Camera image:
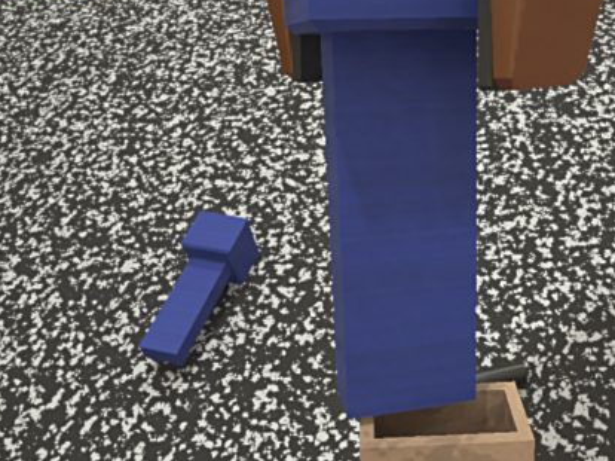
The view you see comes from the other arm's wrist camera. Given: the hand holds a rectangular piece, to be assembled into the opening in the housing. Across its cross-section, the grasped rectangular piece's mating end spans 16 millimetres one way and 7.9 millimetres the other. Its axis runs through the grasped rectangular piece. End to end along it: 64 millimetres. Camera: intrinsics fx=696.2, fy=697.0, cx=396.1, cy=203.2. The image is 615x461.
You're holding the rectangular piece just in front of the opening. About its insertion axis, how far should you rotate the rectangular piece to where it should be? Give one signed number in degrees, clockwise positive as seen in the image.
+13°
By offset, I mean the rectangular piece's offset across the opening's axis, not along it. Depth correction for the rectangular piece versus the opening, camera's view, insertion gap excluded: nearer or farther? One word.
nearer
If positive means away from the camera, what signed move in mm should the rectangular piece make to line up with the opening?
-3 mm
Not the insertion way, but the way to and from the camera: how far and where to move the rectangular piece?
3 mm closer to the camera
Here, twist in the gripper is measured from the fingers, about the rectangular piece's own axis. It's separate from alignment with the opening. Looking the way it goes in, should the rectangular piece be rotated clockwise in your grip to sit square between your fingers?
No
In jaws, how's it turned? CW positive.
+28°
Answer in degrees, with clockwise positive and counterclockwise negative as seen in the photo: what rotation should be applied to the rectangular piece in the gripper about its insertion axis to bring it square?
-28°
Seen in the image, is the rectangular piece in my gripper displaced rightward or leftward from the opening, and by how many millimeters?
Leftward, 5 mm
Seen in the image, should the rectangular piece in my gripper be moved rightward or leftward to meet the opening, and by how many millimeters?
Rightward, 5 mm
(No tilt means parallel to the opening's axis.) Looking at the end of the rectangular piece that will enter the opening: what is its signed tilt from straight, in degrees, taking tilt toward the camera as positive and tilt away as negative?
6°
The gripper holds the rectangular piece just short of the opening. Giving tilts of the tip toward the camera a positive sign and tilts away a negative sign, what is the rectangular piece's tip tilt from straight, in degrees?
+6°
